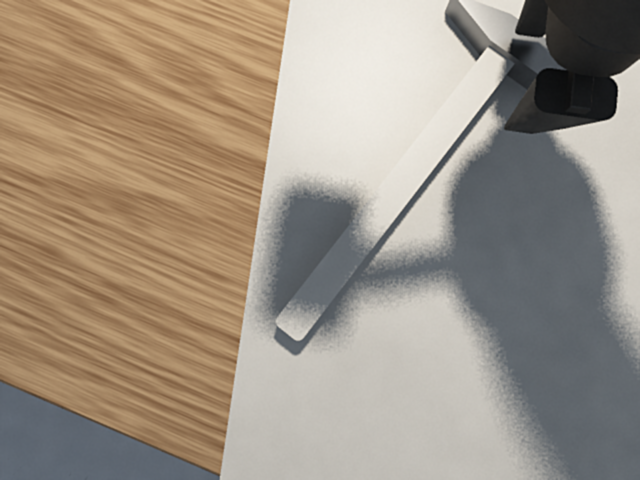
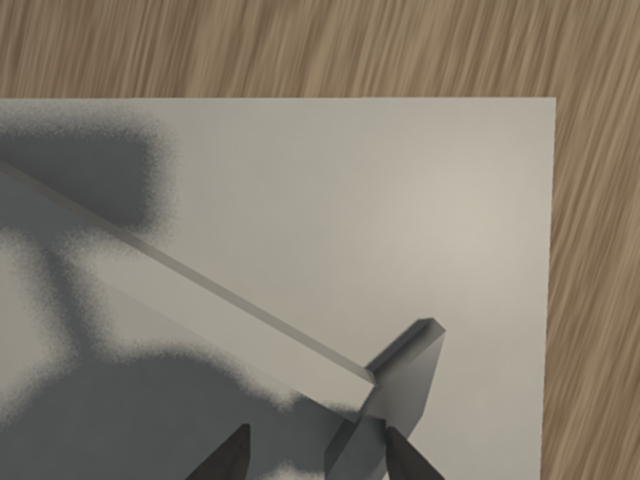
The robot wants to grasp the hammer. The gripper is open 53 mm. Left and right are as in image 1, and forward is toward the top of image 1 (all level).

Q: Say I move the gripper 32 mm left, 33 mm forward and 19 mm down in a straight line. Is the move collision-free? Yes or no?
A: No
